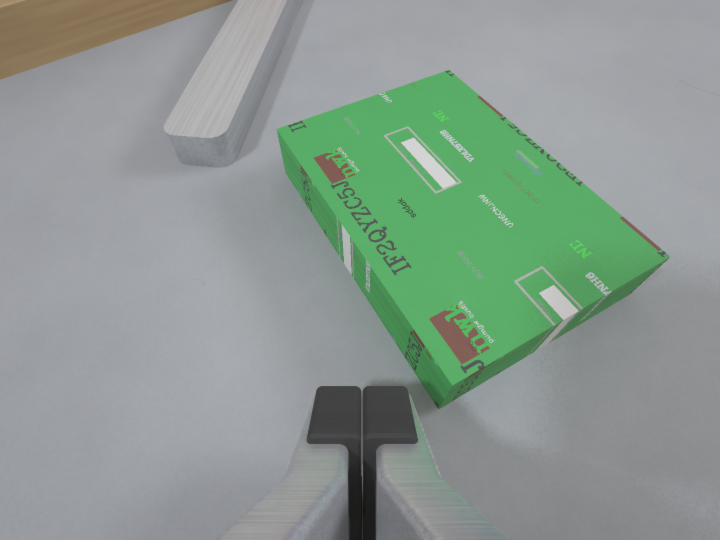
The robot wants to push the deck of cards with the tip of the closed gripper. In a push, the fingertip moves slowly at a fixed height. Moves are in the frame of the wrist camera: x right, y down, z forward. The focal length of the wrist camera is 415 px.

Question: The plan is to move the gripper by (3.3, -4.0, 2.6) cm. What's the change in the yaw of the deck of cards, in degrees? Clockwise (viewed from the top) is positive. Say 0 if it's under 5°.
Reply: -38
